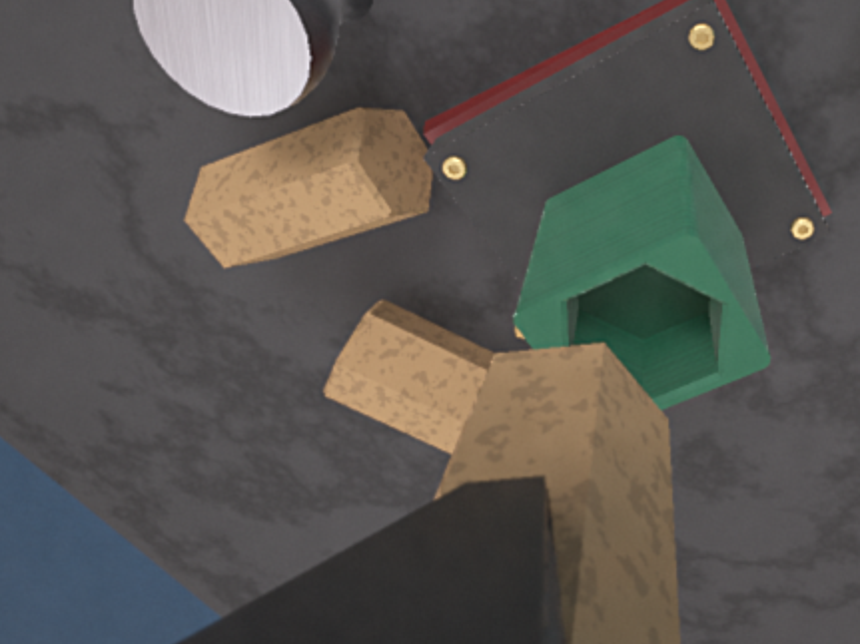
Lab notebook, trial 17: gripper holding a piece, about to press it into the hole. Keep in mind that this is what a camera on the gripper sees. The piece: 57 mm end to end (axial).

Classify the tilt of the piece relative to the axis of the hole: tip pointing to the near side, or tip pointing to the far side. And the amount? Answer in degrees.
10° to the far side
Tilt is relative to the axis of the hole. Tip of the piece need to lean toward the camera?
Yes
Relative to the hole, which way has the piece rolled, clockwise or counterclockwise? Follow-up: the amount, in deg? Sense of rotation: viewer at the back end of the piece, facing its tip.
23° clockwise
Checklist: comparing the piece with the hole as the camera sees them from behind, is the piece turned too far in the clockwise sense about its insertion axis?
Yes
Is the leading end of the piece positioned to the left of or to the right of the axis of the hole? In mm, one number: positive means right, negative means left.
-12.4
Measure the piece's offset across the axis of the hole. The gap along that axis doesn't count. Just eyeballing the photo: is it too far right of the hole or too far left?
It's too far left.
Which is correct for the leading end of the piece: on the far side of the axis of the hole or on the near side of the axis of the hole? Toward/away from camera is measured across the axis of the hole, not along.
Near side
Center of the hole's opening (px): [643, 341]
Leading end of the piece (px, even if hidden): [563, 424]
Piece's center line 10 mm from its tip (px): [555, 470]
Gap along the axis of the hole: 24.5 mm
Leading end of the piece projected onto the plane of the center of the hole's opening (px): [578, 321]
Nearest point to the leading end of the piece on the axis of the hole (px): [642, 446]
